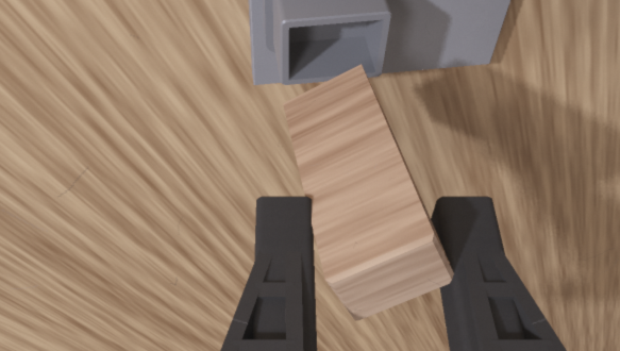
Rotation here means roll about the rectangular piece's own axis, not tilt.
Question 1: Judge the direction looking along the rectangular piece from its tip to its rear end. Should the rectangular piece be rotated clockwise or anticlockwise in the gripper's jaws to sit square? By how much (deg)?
Anticlockwise, 26°

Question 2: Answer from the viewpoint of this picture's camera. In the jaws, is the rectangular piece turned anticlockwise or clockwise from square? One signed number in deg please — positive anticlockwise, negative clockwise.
+26

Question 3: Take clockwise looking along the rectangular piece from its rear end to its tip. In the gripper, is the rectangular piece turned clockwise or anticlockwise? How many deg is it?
Anticlockwise, 26°

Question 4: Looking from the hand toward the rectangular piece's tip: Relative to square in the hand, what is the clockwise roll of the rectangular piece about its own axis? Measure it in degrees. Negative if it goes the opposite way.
-26
